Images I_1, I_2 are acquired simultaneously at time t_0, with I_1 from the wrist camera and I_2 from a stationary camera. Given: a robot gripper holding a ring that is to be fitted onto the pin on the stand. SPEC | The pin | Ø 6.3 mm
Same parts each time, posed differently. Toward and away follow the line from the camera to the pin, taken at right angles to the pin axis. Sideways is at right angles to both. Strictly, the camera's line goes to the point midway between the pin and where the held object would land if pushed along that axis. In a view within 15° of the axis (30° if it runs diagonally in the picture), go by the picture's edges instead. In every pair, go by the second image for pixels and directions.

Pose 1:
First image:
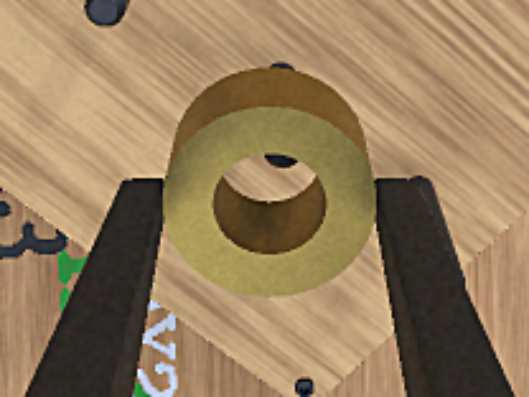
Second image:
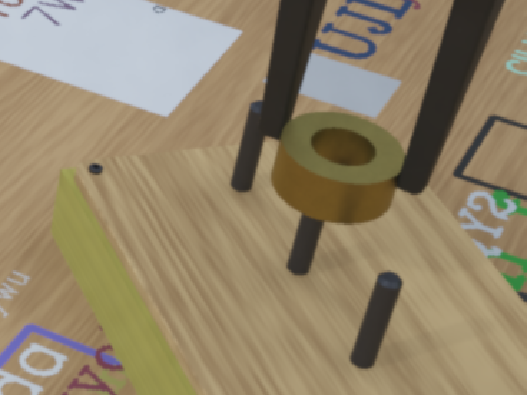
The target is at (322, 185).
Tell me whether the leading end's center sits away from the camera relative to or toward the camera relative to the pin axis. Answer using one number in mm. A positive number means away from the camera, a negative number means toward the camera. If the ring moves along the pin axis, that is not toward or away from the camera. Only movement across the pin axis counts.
-0.4
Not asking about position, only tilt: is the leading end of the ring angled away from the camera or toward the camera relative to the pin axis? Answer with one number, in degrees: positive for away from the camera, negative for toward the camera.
0
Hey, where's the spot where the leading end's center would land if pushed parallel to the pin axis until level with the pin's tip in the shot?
(330, 188)

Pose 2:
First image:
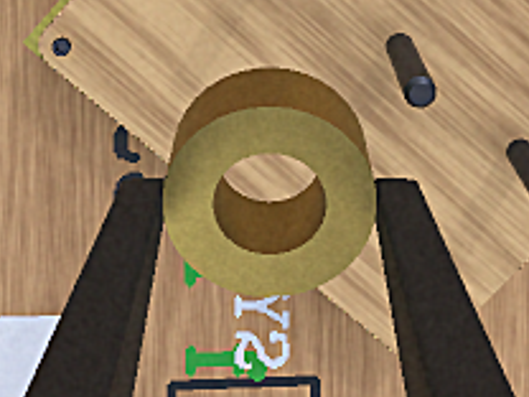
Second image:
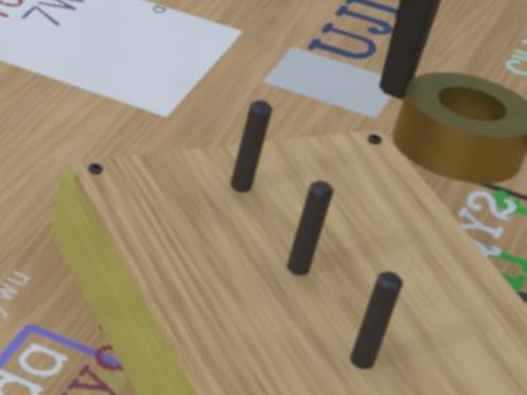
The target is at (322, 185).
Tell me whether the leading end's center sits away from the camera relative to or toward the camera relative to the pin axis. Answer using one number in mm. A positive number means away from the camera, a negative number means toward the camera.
-4.1
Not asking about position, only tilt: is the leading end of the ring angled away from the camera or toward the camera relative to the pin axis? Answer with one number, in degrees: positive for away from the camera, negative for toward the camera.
-5
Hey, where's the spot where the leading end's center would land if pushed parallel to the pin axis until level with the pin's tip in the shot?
(428, 226)
